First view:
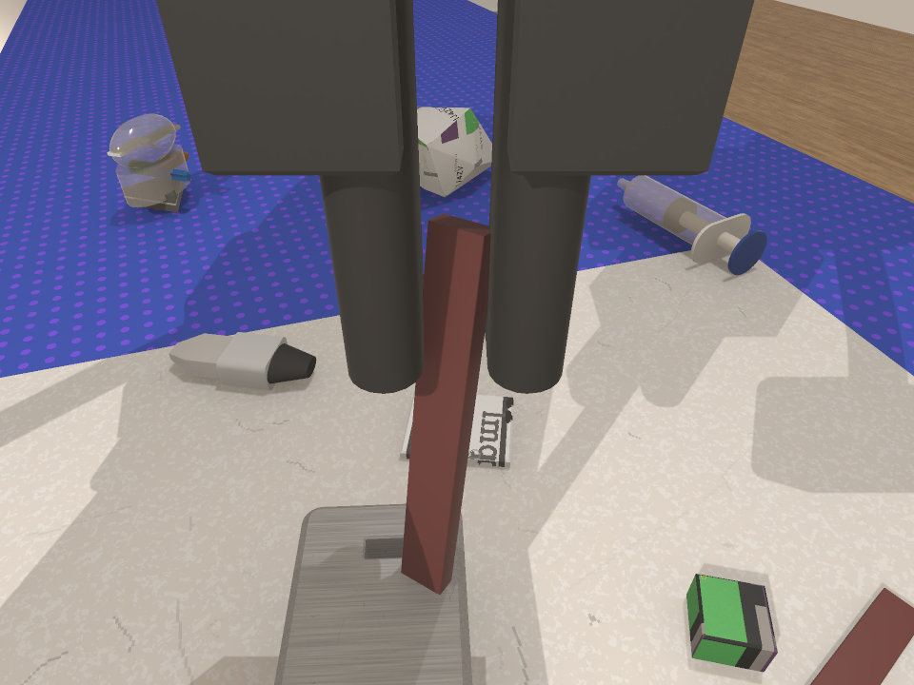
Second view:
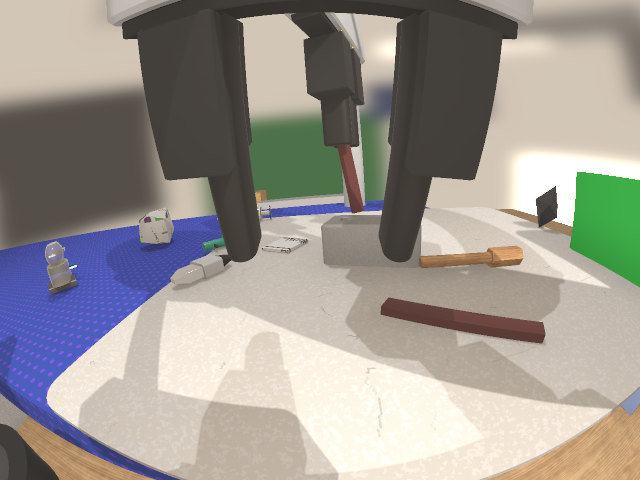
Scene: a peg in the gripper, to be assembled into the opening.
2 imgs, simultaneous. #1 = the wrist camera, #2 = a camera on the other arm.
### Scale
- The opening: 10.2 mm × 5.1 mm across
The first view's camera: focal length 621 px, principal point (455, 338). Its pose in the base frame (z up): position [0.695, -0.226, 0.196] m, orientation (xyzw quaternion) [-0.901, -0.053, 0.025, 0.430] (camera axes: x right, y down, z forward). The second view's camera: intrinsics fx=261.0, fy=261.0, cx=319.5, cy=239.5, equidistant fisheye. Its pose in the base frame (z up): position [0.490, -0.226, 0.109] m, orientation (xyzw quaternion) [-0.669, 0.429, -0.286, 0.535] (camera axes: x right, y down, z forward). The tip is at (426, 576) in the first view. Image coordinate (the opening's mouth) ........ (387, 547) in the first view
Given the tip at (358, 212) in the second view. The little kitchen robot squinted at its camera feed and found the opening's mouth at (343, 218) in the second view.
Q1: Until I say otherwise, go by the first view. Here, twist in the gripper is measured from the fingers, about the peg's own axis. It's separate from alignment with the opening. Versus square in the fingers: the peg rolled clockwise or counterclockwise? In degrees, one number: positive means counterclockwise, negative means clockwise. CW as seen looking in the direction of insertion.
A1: -31

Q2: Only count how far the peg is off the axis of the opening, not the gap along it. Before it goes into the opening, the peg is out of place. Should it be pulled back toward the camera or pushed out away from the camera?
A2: Pushed out

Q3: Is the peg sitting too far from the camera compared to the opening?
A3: No

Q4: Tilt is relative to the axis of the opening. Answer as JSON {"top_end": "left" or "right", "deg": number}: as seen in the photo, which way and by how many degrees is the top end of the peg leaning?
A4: {"top_end": "right", "deg": 7}

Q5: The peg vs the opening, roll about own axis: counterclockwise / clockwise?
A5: Clockwise

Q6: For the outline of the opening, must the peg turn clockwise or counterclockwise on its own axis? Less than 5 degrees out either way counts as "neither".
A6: Counterclockwise

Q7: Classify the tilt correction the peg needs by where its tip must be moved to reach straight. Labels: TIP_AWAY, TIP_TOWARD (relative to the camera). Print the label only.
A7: TIP_AWAY

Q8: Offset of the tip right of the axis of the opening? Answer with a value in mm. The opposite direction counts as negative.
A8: 7.9

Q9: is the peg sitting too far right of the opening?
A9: yes
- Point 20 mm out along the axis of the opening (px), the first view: (380, 492)
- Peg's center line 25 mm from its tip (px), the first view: (435, 486)
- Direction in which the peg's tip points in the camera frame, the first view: [-0.10, 0.87, 0.48]
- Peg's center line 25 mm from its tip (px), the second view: (351, 181)
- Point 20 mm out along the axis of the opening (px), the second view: (342, 192)
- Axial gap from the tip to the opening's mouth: 3.4 mm
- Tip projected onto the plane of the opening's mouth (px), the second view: (358, 216)
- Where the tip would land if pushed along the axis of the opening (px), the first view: (426, 584)
